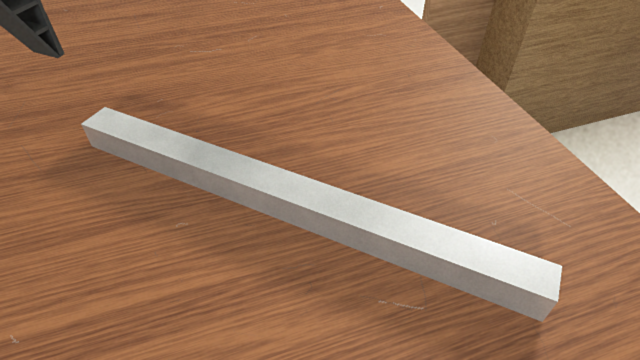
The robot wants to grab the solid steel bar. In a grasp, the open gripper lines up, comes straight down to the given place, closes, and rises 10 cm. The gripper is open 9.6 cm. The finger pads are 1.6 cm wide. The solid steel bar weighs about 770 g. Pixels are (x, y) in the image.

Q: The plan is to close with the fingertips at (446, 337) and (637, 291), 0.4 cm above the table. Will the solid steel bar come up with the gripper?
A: No
